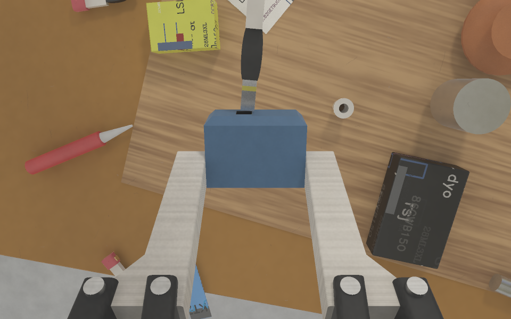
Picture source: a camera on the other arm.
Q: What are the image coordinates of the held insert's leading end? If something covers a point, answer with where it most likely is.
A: [247, 109]
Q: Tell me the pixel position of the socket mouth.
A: [244, 112]
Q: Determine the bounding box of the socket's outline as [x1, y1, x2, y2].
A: [236, 110, 251, 114]
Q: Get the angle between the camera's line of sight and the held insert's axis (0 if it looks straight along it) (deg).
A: 76°
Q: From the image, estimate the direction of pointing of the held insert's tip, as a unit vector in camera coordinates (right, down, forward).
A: [-0.09, 0.93, 0.36]
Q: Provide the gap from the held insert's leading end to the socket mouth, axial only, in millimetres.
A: 1.1 mm
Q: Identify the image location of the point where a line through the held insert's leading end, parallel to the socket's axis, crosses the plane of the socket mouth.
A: [247, 112]
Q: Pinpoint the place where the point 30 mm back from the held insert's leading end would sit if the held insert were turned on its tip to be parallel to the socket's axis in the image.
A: [246, 11]
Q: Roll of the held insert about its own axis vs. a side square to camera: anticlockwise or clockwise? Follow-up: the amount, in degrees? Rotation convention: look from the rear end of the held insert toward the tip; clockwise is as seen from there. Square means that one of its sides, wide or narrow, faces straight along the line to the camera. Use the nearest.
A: Hard to tell from this view: probably between 10° clockwise and 25° anticlockwise. I'd look again from closer, or from another side.
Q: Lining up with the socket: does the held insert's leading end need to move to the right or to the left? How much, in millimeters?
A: left, 1.2 mm
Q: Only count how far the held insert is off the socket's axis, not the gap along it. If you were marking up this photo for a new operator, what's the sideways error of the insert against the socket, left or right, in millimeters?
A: Right, 1.2 mm
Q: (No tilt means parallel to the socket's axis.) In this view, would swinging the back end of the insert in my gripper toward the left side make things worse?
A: No
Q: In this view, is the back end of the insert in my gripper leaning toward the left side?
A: No
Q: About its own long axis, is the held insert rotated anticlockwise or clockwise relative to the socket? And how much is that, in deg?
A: Hard to tell from this view: somewhere between 20° clockwise and 15° anticlockwise. I'd look again from closer, or from another side.
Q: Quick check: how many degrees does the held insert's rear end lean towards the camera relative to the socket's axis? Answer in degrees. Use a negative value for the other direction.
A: +2
